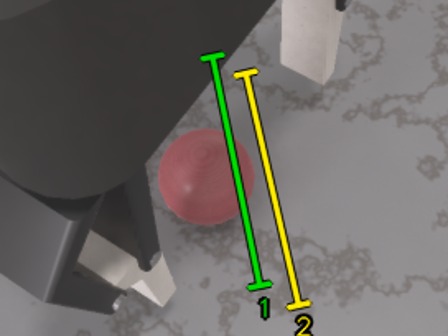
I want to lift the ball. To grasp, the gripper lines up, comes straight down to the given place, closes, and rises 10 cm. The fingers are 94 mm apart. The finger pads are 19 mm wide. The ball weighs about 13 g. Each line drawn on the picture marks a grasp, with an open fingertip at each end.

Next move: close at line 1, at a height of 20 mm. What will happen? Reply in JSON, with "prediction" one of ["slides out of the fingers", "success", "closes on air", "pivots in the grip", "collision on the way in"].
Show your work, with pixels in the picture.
Open fingertips: (212, 56) and (259, 285)
Way in: clear.
The fingers overlap it by 15 mm from their tips.
Width at the pads: 32 mm
Once gripped, the pads press on it about 10° from head-on.
Weight: about 13 g
Center of mass: (206, 177), 9 mm horizontally from the middle of where it's gripped
The pads can hold that.
Answer: {"prediction": "success"}
